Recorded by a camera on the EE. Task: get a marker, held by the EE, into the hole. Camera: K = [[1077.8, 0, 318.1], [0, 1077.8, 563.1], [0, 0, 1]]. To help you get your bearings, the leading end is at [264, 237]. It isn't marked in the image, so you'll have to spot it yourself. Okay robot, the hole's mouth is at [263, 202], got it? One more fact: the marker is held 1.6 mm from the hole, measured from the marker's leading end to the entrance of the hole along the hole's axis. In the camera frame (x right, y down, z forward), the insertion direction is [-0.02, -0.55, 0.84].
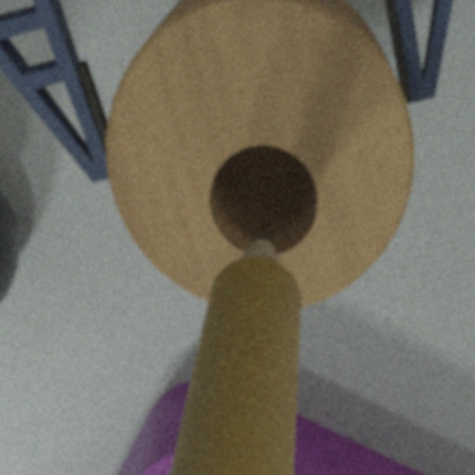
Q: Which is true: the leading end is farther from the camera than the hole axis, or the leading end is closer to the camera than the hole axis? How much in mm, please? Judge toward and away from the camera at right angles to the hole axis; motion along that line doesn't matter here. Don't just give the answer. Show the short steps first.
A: Leading end at [264, 237], hole at [263, 202]
Gap along the axis ≈ 1.6 mm
Pushed straight in, it lands at [264, 234]
Its miss has a component of 32.2 px farther from the camera
Scale that way ≈ 5.58 px/mm
Offset = 32.2 / 5.58 = 5.8 mm
Final answer: 5.8 mm farther
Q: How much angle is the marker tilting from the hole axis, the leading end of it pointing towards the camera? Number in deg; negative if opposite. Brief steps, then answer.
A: If it were straight, the marker would be seen about 16° from end-on
It's seen about 20° from end-on
Its rear end leans 20 - 16 = 4° farther from the camera, so its leading end points closer to the camera
Final answer: 4
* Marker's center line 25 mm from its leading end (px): [256, 291]
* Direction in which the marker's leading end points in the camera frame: [0.01, -0.60, 0.80]
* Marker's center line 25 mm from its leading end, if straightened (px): [260, 282]
